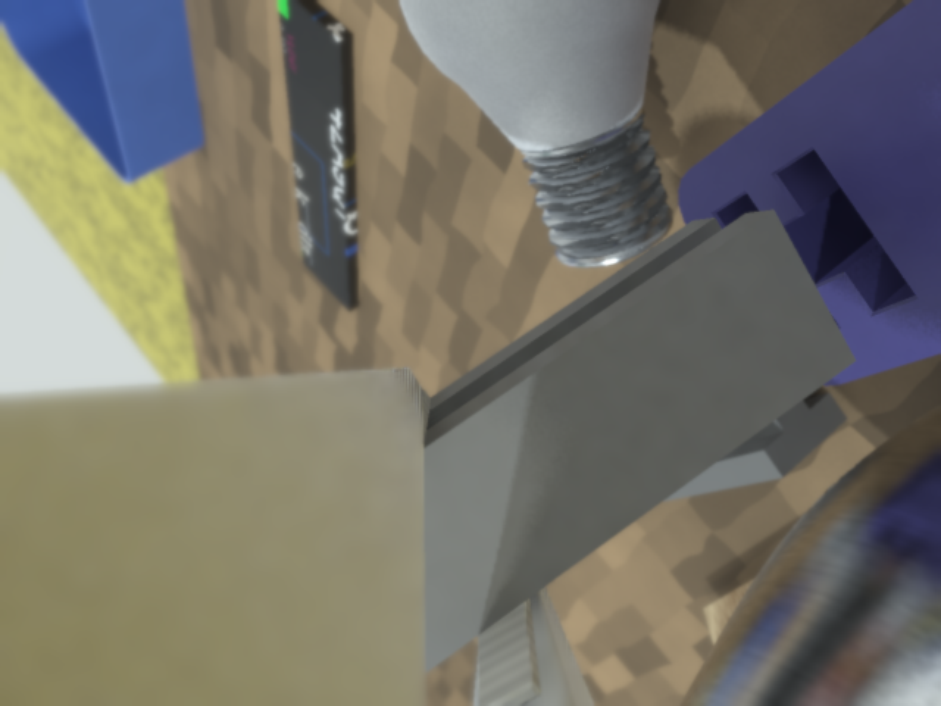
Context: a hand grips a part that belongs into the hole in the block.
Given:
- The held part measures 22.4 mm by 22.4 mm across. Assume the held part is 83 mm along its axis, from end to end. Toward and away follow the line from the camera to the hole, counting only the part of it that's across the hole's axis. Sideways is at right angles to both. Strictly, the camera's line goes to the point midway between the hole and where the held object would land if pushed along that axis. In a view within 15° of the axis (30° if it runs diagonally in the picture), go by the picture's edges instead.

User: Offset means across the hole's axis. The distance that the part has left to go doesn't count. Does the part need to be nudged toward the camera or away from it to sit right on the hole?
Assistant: Away from it

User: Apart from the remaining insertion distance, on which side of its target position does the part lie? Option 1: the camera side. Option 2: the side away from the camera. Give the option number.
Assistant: 1

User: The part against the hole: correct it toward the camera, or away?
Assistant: away

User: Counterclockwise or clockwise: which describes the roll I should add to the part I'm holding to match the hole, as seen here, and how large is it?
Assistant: Counterclockwise, 11.0°.

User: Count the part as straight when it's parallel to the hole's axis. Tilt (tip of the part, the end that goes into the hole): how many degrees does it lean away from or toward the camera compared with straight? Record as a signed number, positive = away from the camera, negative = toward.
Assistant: -14.4°

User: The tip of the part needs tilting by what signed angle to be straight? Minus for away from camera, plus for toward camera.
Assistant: -14.4°

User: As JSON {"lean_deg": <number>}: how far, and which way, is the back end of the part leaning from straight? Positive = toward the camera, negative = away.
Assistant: {"lean_deg": -14.4}
